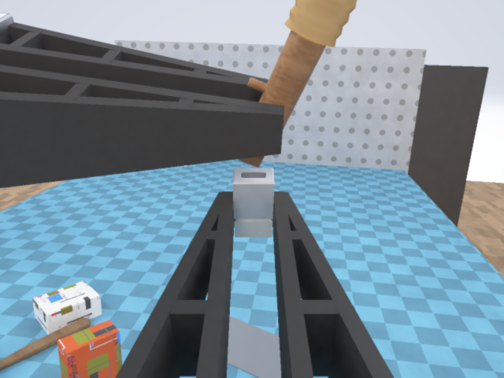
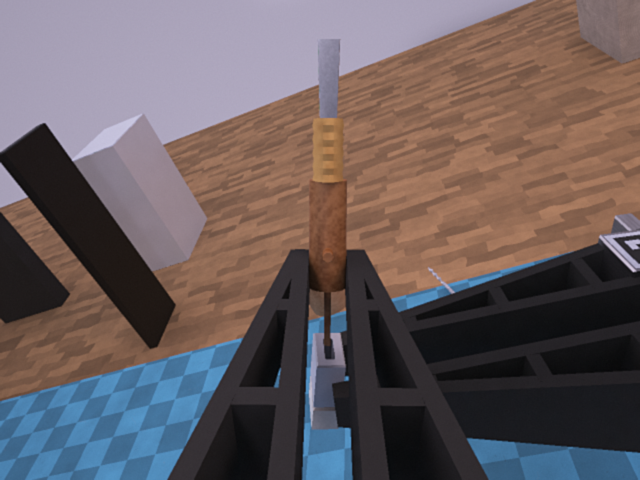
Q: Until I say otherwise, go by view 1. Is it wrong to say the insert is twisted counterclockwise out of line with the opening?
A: Yes
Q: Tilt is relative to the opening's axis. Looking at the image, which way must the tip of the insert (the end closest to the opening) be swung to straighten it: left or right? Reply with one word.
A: right
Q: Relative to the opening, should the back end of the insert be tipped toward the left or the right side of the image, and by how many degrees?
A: Toward the left side, 21 degrees
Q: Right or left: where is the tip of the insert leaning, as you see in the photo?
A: left
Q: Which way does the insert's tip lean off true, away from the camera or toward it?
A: Toward
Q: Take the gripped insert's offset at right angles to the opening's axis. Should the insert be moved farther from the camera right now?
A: No
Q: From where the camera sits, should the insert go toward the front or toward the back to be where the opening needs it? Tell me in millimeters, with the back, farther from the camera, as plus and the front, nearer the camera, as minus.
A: -0.8 mm
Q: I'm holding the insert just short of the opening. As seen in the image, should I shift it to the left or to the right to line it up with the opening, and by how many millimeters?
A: To the right, 1.3 mm
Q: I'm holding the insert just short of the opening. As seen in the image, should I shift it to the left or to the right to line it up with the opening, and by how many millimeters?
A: To the right, 1.3 mm
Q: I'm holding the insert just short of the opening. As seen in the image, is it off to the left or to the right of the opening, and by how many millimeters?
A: To the left, 1.3 mm
